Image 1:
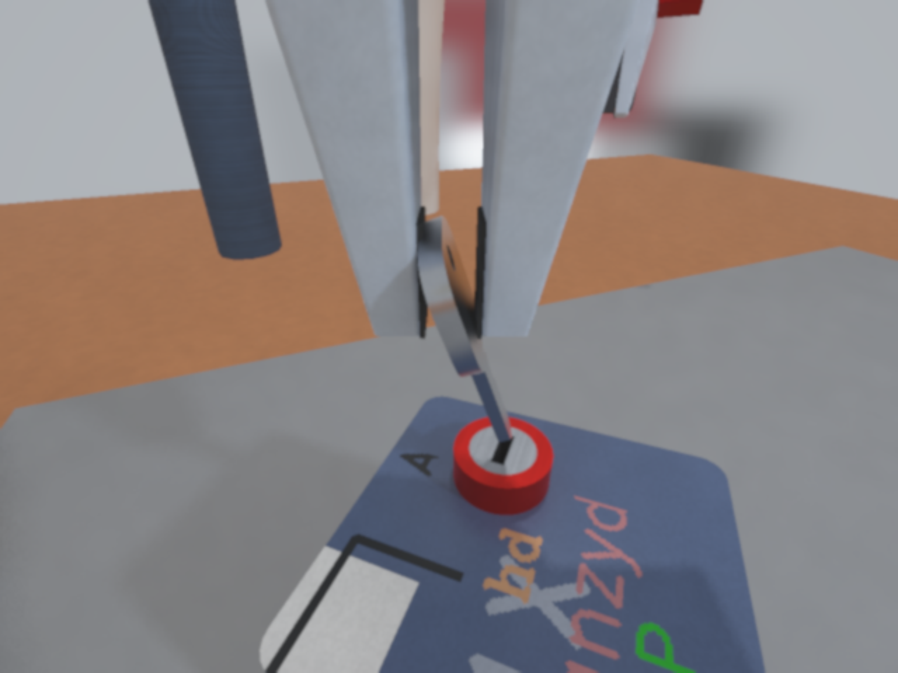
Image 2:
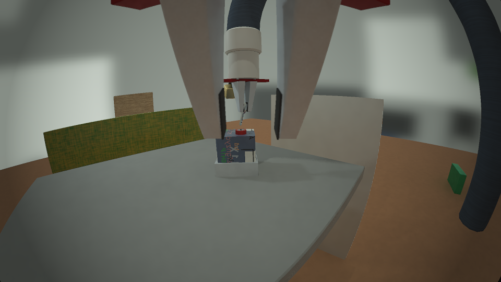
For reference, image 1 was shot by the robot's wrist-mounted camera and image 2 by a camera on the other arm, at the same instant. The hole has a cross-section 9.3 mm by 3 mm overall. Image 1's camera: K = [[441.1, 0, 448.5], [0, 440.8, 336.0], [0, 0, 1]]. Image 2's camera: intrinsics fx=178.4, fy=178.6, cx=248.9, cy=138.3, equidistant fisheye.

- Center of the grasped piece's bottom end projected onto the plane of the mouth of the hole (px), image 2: (240, 129)
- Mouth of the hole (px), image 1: (502, 448)
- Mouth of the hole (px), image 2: (240, 129)
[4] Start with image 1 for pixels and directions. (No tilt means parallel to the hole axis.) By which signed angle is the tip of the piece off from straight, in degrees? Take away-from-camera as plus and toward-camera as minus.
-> +11.4°
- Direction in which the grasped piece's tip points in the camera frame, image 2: [-0.20, 0.98, -0.02]
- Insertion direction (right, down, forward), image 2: [0.02, 0.97, 0.23]
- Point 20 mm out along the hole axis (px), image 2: (240, 119)
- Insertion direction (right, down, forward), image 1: [0.01, 0.86, 0.50]
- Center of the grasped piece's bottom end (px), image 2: (240, 125)
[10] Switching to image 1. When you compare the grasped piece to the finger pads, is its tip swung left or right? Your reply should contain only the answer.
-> Right
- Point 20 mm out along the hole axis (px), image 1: (508, 374)
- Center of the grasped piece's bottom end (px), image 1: (505, 432)
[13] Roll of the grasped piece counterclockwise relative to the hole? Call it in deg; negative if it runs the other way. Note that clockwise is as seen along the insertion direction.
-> 21.0
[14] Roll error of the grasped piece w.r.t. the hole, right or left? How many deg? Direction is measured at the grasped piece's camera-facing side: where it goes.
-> Right, 21.0°
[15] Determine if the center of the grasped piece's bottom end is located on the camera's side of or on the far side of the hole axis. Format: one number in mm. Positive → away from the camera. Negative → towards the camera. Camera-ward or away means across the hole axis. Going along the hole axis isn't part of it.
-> -3.4
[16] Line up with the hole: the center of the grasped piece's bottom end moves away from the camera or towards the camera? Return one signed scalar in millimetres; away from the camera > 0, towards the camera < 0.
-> 3.4
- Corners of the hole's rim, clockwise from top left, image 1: (501, 433), (514, 436), (503, 465), (490, 461)
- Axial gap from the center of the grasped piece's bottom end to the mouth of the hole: 8.0 mm
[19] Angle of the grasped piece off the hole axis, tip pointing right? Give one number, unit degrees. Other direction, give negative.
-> 16.1
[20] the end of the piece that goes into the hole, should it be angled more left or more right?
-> left
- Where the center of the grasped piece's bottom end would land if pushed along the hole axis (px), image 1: (503, 460)
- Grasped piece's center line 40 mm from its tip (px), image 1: (443, 270)
